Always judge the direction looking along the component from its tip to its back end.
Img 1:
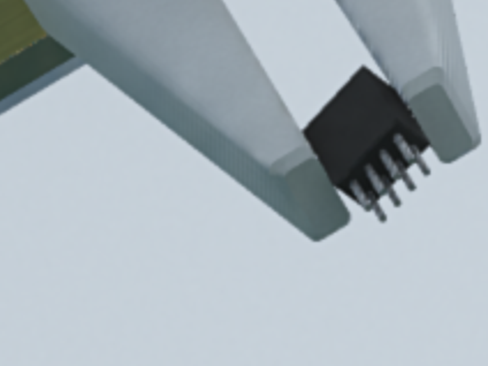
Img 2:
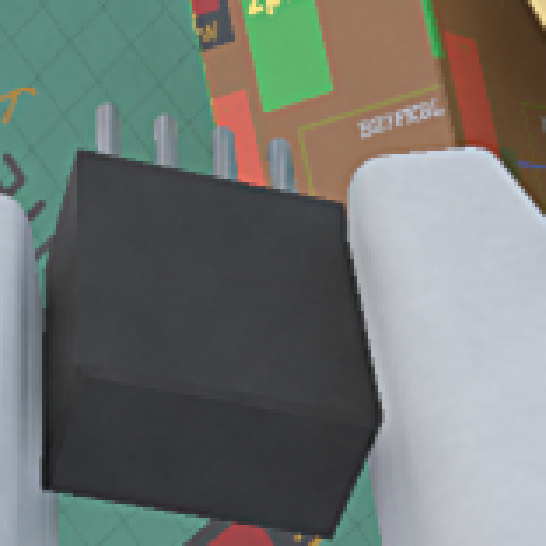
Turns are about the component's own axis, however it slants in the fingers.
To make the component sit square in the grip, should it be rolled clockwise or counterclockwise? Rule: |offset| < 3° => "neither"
clockwise
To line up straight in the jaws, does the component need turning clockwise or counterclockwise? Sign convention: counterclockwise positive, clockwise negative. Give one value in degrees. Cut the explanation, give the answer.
-20
